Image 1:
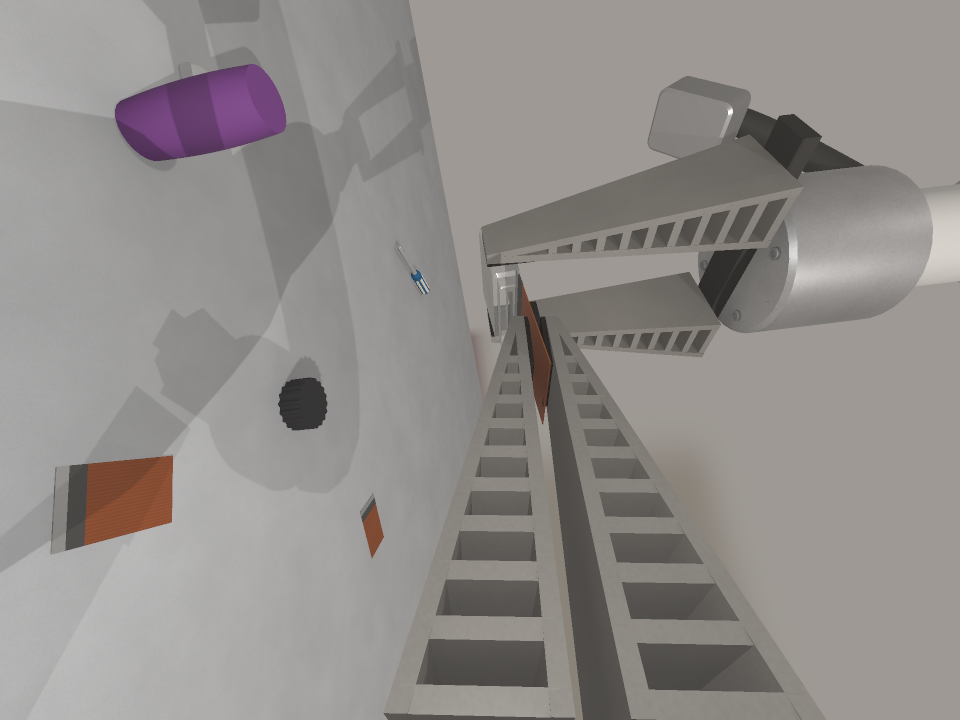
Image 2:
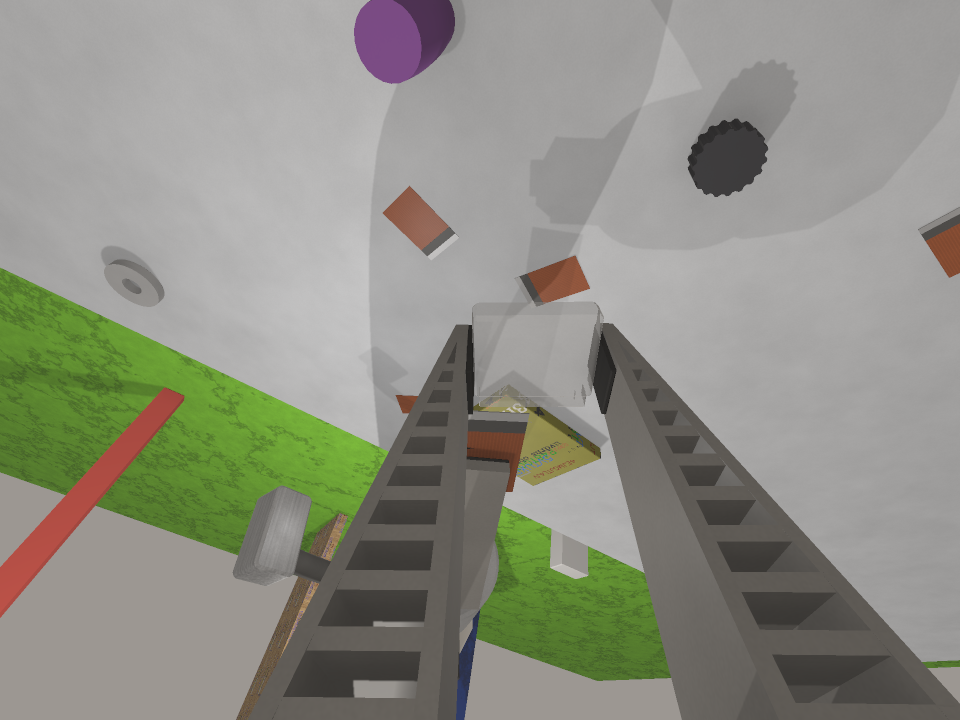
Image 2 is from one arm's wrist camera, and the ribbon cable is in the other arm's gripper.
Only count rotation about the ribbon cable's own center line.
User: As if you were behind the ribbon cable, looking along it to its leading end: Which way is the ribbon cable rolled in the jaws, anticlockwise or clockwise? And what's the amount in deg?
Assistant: Anticlockwise, 1.2°
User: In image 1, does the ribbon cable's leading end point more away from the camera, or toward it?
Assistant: Away
